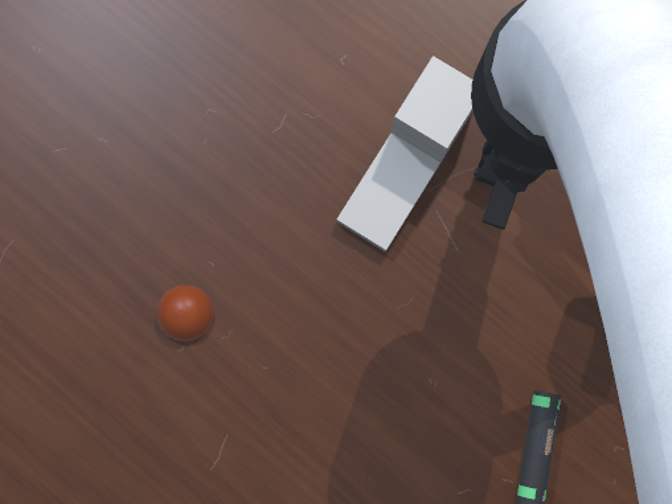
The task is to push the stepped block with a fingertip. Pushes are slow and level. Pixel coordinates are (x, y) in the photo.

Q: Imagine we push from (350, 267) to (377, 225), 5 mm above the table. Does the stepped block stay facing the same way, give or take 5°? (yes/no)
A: yes
